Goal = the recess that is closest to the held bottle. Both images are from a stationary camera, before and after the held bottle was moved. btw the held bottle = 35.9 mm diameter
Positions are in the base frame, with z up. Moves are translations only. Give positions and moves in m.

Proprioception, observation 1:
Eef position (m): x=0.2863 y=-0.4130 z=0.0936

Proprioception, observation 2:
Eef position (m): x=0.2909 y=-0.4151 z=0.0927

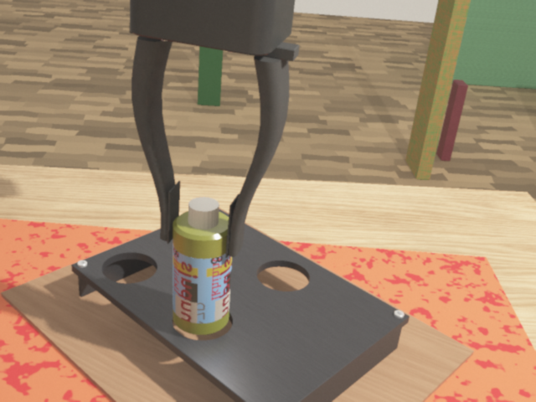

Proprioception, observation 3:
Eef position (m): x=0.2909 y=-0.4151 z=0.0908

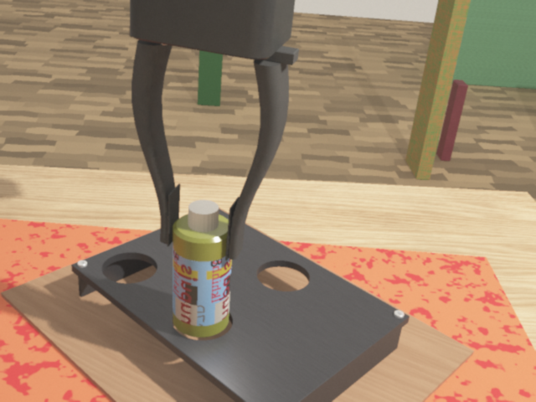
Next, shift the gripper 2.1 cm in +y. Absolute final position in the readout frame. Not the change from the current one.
x=0.2909 y=-0.3941 z=0.0908
